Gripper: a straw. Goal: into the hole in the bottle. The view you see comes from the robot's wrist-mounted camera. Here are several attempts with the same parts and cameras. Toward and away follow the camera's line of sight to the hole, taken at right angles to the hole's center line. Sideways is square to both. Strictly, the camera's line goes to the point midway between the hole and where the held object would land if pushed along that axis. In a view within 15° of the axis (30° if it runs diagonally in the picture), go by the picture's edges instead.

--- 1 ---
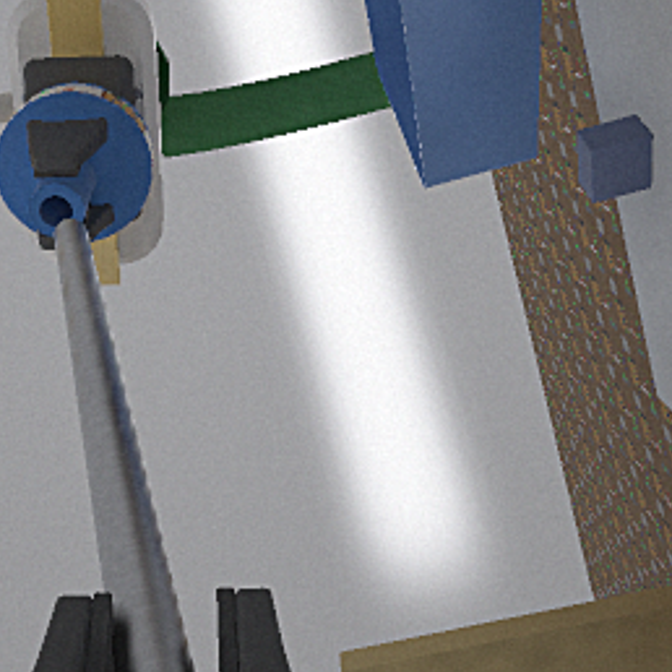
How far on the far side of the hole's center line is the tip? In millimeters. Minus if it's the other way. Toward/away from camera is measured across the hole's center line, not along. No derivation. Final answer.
-3.2

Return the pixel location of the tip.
(70, 234)

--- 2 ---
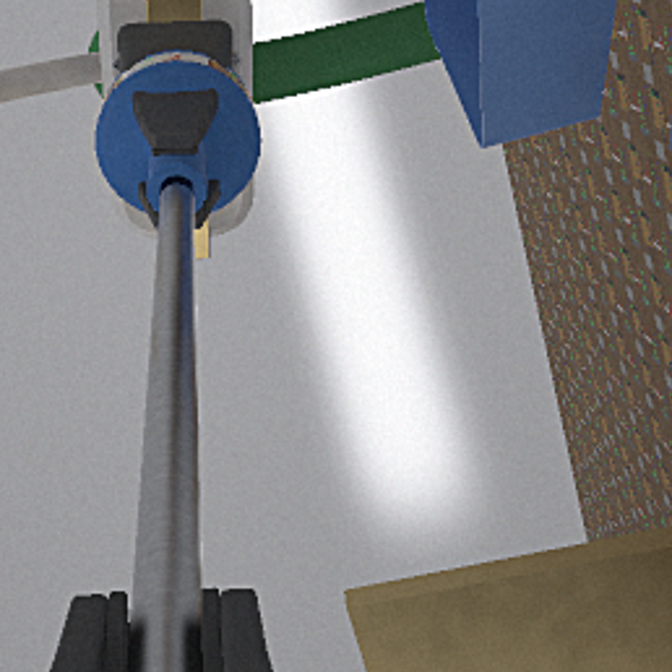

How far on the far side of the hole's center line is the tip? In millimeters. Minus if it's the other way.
0.0

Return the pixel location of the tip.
(176, 199)
